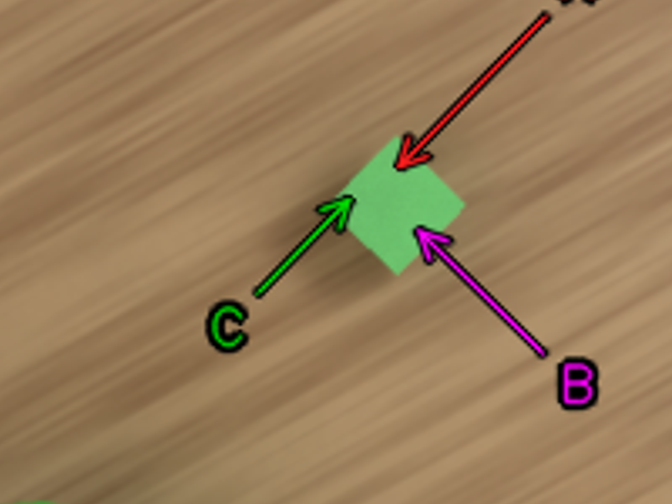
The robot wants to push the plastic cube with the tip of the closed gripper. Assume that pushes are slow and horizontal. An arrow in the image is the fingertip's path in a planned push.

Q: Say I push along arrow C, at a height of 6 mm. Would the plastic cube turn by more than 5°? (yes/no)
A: yes
